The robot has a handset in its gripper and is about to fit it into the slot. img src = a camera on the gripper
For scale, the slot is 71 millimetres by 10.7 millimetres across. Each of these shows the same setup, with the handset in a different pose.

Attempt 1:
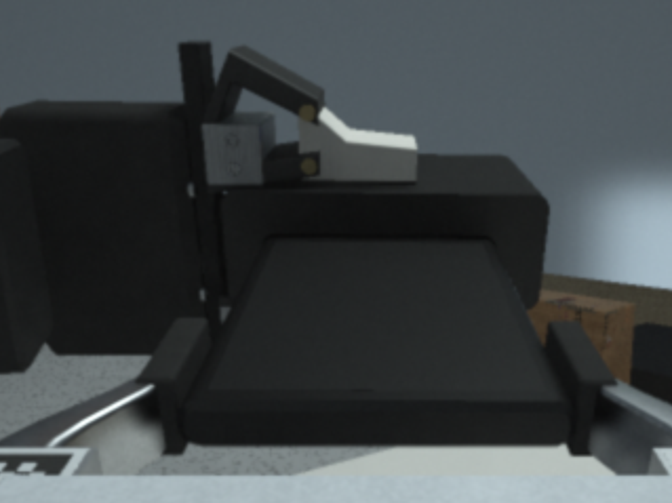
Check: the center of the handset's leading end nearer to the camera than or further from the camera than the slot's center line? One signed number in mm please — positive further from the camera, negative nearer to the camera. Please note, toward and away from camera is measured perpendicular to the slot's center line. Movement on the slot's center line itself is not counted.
0.0

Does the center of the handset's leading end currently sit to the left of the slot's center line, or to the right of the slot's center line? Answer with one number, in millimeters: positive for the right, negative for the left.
0.0

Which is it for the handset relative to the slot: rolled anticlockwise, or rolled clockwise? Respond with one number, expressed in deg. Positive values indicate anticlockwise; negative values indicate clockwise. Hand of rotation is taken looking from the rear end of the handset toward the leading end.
0

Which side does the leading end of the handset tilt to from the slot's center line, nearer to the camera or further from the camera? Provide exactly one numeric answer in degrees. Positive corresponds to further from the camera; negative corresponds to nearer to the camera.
0
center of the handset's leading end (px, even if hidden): (379, 252)
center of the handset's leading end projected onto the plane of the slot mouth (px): (379, 251)
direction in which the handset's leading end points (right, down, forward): [-0.02, -0.43, 0.90]

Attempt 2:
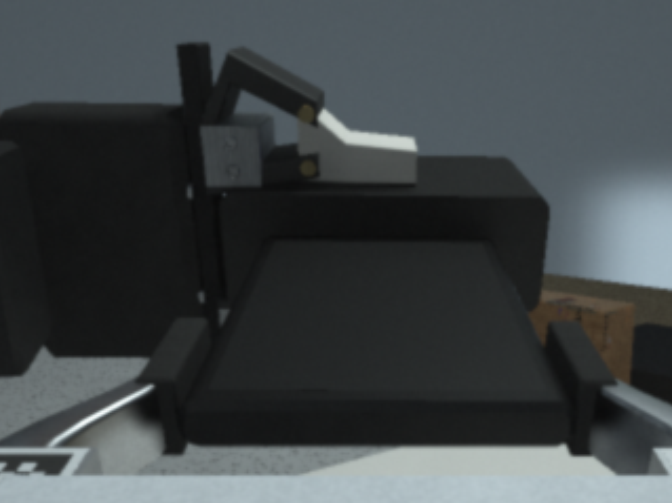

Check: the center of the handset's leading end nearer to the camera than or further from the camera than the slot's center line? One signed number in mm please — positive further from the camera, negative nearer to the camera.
-0.4

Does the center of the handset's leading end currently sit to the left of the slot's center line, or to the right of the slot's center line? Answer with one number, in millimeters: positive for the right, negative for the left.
0.0

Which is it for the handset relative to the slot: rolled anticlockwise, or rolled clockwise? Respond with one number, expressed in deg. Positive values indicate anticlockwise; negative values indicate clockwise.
0

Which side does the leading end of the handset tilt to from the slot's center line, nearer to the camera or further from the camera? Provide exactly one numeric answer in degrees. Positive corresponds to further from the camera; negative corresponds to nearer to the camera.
0
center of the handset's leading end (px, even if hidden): (378, 252)
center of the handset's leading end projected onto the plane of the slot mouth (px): (378, 252)
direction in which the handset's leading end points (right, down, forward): [-0.02, -0.43, 0.90]

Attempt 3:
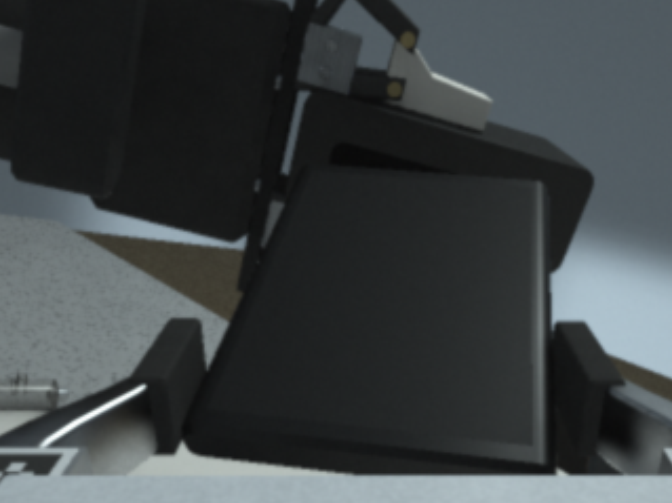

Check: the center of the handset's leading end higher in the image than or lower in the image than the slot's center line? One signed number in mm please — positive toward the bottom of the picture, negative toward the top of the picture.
-7.0

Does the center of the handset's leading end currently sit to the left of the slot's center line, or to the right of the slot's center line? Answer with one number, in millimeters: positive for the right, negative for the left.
-6.6

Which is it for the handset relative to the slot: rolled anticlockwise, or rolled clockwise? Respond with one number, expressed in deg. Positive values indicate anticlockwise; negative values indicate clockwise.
15

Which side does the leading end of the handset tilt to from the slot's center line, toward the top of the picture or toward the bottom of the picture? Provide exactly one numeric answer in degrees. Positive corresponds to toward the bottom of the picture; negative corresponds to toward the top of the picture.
-19
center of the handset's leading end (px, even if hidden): (421, 184)
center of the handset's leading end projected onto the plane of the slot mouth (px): (415, 163)
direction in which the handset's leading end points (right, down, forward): [0.14, -0.69, 0.71]

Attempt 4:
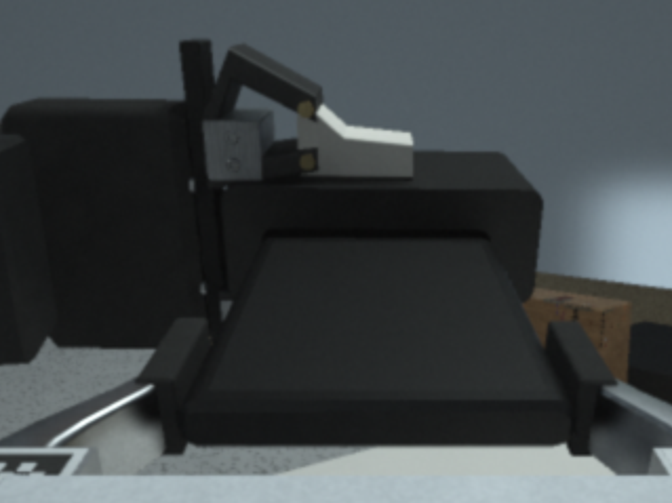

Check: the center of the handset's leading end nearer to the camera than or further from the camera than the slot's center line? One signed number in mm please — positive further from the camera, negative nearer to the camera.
0.2

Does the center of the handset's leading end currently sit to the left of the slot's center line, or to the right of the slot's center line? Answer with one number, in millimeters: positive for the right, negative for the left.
0.3

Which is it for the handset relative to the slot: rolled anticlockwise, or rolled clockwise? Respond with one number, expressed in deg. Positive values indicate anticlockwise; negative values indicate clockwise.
0

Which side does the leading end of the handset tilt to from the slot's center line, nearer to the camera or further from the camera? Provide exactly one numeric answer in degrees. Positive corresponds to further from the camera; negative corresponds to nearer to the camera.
0
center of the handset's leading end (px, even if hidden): (377, 252)
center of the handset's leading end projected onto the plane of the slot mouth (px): (377, 246)
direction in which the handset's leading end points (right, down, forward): [-0.03, -0.43, 0.90]

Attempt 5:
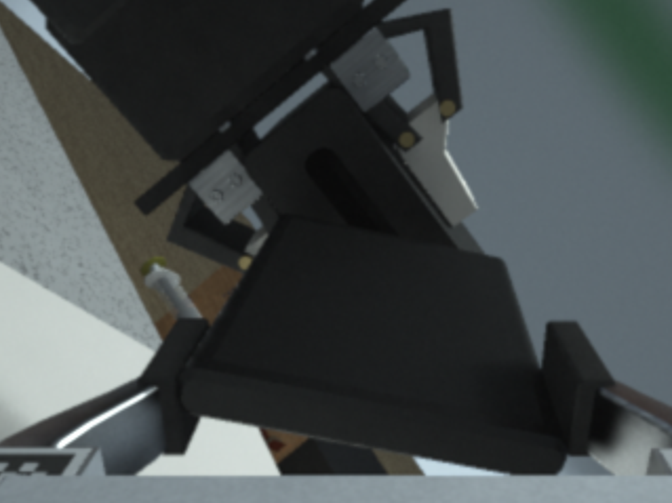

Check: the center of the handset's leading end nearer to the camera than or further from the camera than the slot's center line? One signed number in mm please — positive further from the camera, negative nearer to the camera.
-1.6

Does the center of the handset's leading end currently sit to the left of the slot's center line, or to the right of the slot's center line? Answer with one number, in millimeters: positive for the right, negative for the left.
2.3

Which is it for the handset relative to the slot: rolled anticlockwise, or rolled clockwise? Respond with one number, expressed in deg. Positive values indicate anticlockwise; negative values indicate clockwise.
41

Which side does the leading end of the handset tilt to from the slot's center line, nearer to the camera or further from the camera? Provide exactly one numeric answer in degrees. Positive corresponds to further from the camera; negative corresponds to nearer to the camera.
-1
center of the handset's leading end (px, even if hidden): (392, 249)
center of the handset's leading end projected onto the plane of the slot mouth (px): (392, 238)
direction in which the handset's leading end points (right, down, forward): [0.03, -0.44, 0.90]

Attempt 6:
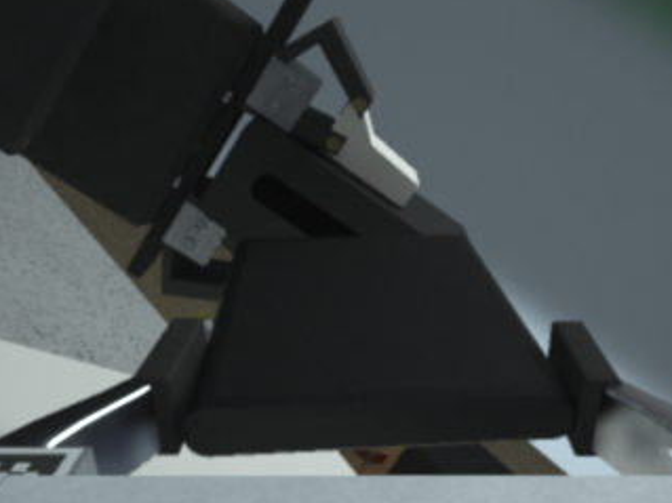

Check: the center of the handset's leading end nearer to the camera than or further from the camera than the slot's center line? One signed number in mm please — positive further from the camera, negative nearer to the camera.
-7.2

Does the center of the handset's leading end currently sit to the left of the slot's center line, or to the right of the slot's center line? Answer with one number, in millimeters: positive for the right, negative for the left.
3.9

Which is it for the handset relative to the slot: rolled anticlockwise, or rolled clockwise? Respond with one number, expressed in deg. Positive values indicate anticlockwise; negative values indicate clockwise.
35
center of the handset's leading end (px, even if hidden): (354, 250)
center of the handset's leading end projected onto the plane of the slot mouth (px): (357, 223)
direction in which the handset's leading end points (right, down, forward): [-0.11, -0.43, 0.89]

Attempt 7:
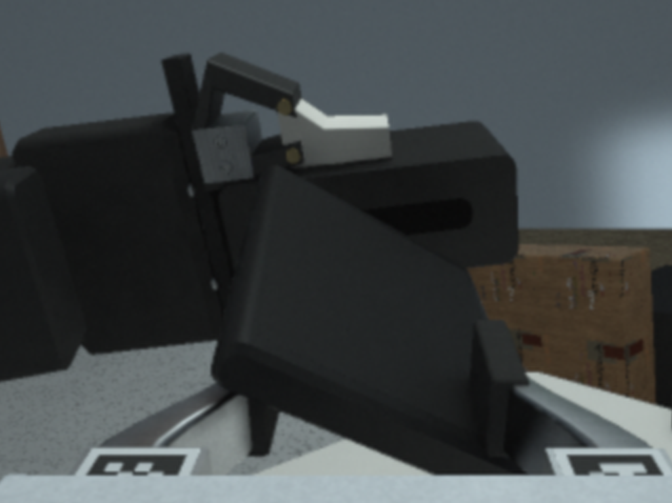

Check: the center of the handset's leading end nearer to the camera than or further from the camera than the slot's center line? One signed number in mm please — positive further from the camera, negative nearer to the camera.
-5.9

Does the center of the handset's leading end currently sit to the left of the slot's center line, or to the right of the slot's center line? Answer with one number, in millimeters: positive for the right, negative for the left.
0.8

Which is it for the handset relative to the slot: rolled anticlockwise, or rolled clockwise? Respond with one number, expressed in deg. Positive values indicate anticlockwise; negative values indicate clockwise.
-38

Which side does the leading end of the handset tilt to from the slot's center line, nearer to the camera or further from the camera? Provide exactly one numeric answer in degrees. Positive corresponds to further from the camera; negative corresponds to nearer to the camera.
-4
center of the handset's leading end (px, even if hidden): (369, 231)
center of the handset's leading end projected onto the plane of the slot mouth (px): (368, 207)
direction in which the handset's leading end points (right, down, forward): [-0.09, -0.51, 0.85]

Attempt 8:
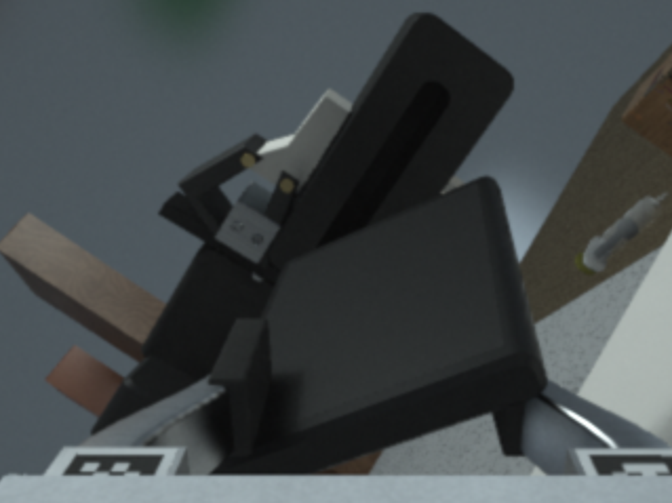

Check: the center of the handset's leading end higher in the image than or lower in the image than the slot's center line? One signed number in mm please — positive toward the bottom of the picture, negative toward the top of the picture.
9.3

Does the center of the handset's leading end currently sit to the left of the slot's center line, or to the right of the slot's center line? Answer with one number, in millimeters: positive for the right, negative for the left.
2.4

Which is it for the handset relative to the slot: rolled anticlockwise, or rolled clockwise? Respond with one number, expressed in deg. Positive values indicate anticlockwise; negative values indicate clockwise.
-30

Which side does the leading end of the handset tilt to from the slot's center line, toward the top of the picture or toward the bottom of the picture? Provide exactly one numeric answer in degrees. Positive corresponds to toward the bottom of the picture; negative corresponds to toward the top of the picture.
-5
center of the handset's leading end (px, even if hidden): (388, 233)
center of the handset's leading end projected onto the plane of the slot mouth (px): (387, 205)
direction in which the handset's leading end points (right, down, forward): [0.05, -0.51, 0.86]
